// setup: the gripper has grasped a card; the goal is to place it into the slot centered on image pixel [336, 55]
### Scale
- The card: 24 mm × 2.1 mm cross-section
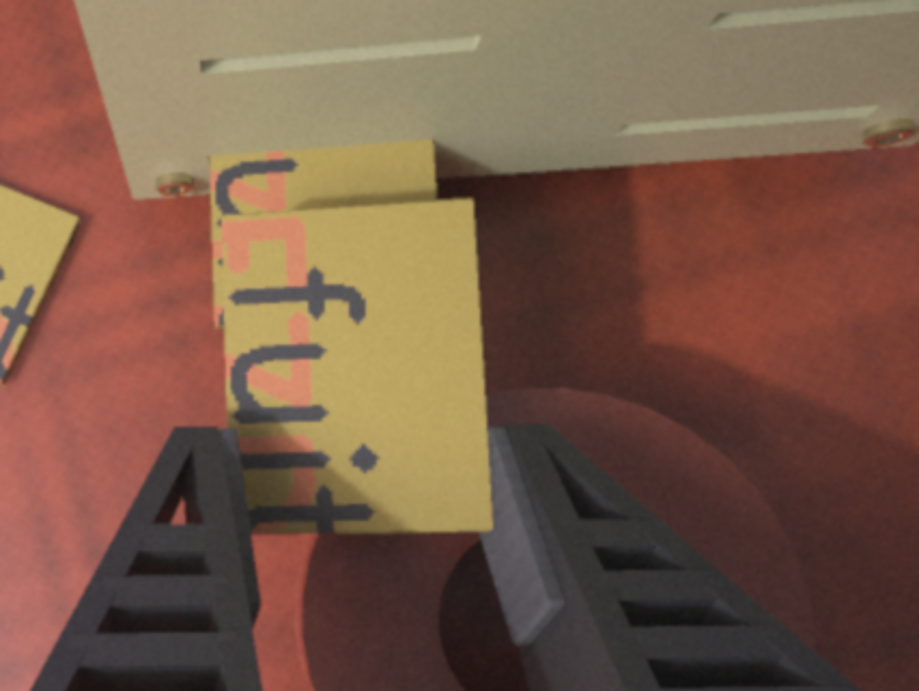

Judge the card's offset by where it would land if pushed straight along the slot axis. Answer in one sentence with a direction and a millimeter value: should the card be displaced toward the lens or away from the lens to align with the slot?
It should be displaced 10.6 mm toward the lens.
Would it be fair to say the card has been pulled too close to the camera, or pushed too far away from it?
pushed
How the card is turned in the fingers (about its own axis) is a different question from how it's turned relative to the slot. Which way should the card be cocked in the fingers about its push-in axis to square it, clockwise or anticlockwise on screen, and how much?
clockwise, 11°
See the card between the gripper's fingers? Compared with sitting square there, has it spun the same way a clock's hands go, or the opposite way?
It has spun the opposite way to a clock's hands, by 11°.
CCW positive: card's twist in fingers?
+11°
